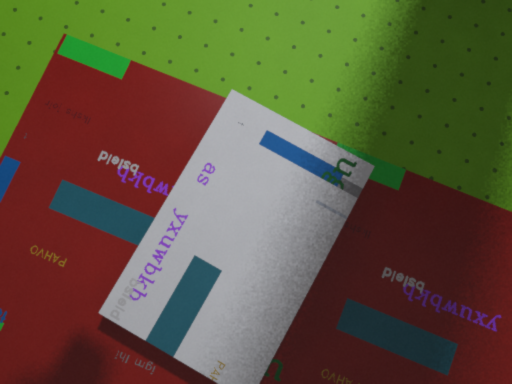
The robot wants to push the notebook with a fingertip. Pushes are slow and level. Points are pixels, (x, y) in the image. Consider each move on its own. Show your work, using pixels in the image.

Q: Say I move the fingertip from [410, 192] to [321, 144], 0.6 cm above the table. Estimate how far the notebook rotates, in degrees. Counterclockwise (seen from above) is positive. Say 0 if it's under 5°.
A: Center of mass: [240, 238]
Looking along the push, its line passes 7.0 cm right of the center of mass.
Pushing on the right turns it counterclockwise.
Answer: 19

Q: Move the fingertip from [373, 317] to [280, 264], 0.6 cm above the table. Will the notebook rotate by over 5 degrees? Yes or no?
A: Center of mass: [240, 238]
Looking along the push, its line passes 0.2 cm left of the center of mass.
That leaves almost no lever to turn it.
Answer: No

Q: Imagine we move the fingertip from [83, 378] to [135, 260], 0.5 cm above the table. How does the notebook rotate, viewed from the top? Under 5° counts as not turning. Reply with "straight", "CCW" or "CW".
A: Center of mass: [240, 238]
Looking along the push, its line passes 4.9 cm left of the center of mass.
Pushing on the left turns it clockwise.
Answer: CW

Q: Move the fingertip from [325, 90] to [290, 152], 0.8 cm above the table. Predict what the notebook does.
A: Center of mass: [240, 238]
Looking along the push, its line passes 0.1 cm left of the center of mass.
That leaves almost no lever to turn it.
Answer: It slides along with almost no turn.

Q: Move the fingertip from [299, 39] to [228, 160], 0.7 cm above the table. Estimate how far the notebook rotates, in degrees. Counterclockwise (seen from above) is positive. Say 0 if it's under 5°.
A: Center of mass: [240, 238]
Looking along the push, its line passes 2.7 cm right of the center of mass.
Pushing on the right turns it counterclockwise.
Answer: 8
